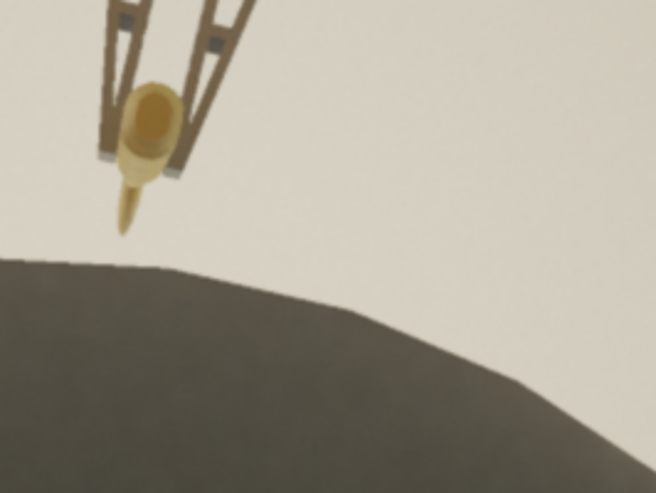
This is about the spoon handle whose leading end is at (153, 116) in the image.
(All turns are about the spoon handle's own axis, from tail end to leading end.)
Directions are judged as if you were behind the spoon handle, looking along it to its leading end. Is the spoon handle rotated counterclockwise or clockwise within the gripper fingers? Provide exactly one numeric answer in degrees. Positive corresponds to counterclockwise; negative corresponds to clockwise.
-2
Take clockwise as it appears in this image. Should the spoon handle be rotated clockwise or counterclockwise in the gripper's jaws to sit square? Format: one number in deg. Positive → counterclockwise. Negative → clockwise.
-2
